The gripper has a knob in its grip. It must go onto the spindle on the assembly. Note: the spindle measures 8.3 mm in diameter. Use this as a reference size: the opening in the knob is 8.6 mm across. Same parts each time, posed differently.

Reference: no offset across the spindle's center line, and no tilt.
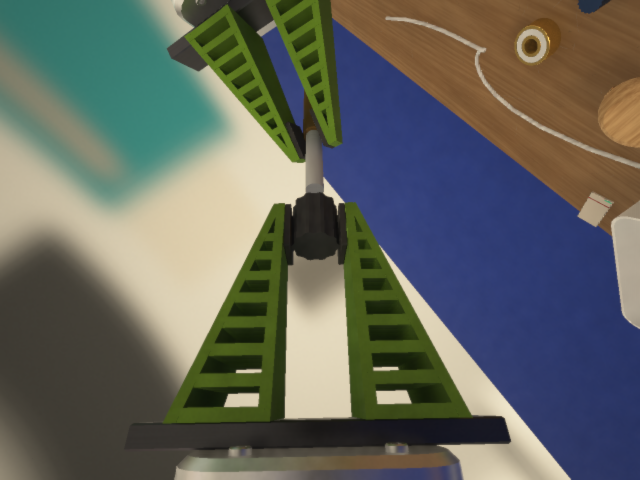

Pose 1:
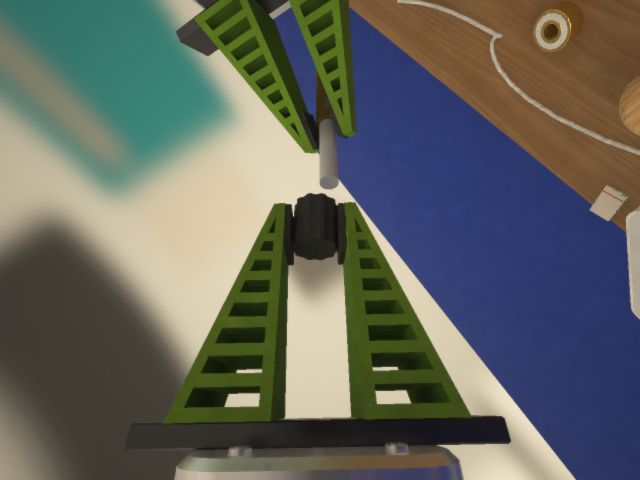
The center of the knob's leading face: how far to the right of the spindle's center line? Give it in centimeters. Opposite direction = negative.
-0.5

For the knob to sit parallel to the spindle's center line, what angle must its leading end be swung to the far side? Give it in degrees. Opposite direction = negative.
4
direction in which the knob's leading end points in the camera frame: [0.03, -0.85, 0.52]

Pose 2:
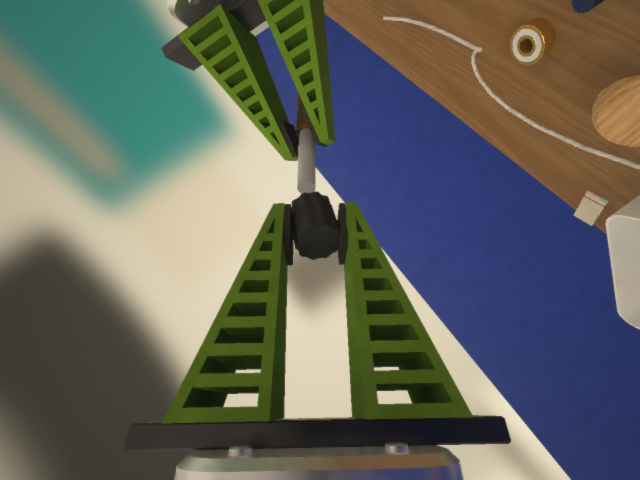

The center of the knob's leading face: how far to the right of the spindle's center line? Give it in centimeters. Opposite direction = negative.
0.2

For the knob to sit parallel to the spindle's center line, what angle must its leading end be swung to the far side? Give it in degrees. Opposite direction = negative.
-7
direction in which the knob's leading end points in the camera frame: [-0.17, -0.70, 0.70]

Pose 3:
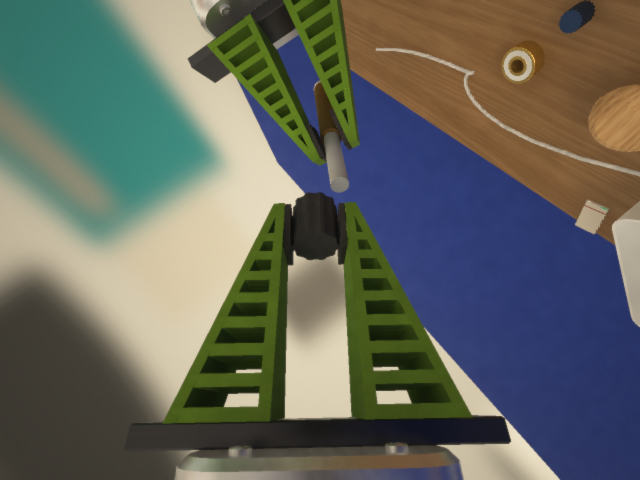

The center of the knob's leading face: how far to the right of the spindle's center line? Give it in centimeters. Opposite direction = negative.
-1.2

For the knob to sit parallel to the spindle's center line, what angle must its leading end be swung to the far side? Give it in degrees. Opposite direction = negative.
5
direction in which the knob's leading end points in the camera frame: [-0.02, -0.79, 0.62]
